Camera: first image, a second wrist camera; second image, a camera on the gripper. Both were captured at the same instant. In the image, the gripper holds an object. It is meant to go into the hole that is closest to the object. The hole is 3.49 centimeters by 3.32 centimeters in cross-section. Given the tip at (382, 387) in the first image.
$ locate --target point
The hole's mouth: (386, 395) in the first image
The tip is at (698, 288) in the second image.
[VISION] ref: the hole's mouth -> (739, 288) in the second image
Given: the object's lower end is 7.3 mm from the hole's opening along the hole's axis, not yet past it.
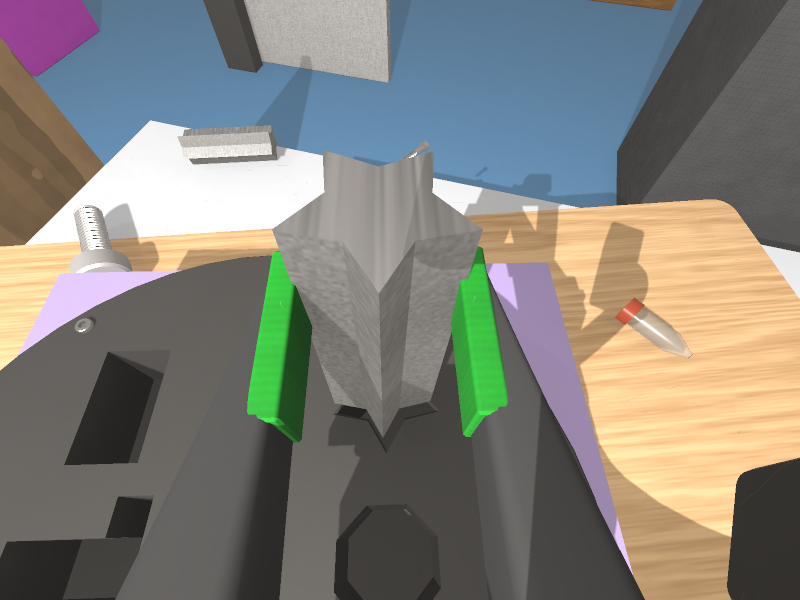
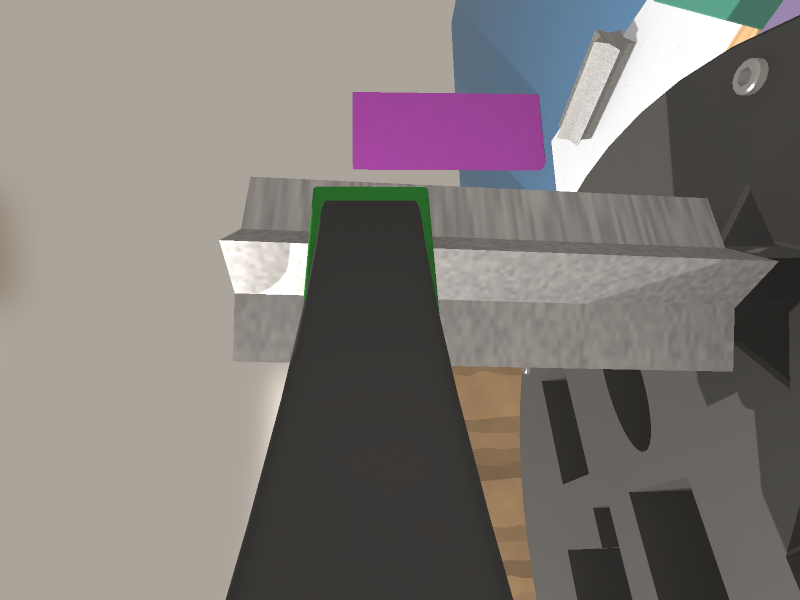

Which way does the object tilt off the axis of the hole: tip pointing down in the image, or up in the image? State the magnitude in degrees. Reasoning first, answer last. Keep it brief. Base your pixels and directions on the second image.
Tip at (698, 288)
50 mm back along its center line: (439, 279)
If it were straight, that would be at (438, 290)
The difference has a component of 10.8 px up in the image
At about 5.41 px/mm, that's 10.8 / 5.41 = 2.0 mm
Its tail end leans asin(2.0 / 50) = 2° that way, so its tip points down in the image
=> down, 2°

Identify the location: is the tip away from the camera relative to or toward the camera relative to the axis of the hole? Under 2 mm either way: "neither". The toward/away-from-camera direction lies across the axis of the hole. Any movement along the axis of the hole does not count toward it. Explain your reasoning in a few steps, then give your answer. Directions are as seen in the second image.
The second image: tip at (698, 288), hole at (739, 288)
The first image: tip at (382, 387), hole at (386, 395)
Let g be the gap along the axis, d the offset away from the second image's camera, and s the offset downward in the second image
s ≈ -0.2 mm
In the second image it looks 6.3 mm out along the axis: 0.76 g + 0.65 d = 6.3
In the first image it looks -0.8 mm across the axis (right is positive): -0.79 d - 0.61 s = -0.8
Solving: g = 7.3 mm, d = 1.2 mm
=> neither

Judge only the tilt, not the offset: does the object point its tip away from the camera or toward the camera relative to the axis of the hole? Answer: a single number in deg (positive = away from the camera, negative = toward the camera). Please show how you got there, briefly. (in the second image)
If it were straight, the object would be seen about 53° from end-on
It's seen about 52° from end-on
Its tail end leans 53 - 52 = 1° toward the camera, so its tip points away from the camera
=> 1
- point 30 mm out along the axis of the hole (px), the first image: (382, 364)
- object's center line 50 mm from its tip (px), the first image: (381, 313)
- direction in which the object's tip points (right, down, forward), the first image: [-0.04, 0.53, 0.85]
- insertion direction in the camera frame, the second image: [1.00, -0.01, 0.05]
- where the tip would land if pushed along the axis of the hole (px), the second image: (734, 287)
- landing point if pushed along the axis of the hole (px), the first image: (383, 393)

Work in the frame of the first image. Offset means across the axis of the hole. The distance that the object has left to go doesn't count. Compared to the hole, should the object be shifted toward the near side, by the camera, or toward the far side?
Toward the near side, 0.8 mm.

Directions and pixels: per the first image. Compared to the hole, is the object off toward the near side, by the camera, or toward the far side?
Toward the far side, 0.8 mm.
